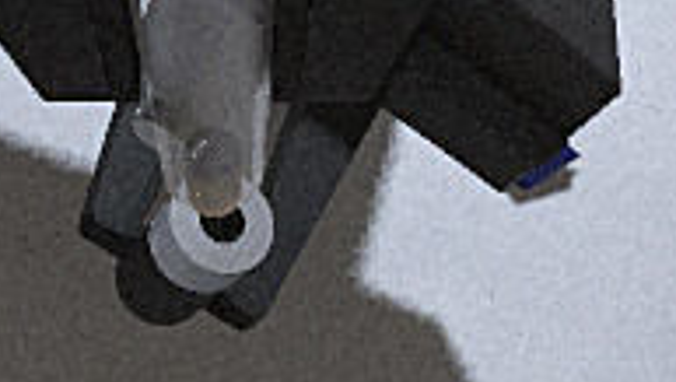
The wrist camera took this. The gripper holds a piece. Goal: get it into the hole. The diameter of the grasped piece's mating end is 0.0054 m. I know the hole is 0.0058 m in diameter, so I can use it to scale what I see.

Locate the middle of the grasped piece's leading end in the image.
(214, 193)
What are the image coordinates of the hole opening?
(222, 220)
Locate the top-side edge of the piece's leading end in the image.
(214, 168)
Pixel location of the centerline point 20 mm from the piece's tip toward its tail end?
(209, 104)
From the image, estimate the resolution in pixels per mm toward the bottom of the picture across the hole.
7.9
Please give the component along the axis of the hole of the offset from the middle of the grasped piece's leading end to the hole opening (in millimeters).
17.0 mm
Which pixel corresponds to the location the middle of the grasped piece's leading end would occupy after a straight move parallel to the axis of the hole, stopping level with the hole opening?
(162, 248)
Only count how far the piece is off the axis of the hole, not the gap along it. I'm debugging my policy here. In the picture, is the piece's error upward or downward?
Downward
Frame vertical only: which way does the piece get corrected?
Toward the top
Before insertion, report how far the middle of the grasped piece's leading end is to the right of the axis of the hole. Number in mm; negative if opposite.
-7.3
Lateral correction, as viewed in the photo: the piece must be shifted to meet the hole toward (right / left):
Right
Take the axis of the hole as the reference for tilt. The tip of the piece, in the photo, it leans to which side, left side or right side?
right
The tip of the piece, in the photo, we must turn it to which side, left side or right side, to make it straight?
left
